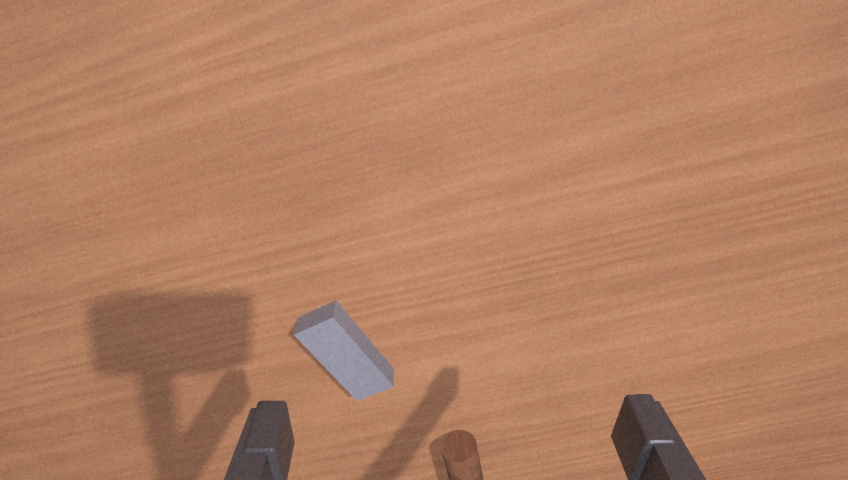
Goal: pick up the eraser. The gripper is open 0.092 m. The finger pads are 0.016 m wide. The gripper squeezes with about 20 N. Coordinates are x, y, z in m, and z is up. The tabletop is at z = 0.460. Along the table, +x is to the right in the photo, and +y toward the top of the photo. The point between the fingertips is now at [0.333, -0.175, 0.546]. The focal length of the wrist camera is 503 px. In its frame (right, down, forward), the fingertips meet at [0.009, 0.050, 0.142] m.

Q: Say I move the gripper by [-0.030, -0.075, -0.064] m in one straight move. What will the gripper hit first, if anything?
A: Nothing

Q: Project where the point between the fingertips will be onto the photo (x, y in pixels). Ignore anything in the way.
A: [373, 406]

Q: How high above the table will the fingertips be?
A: 0.022 m
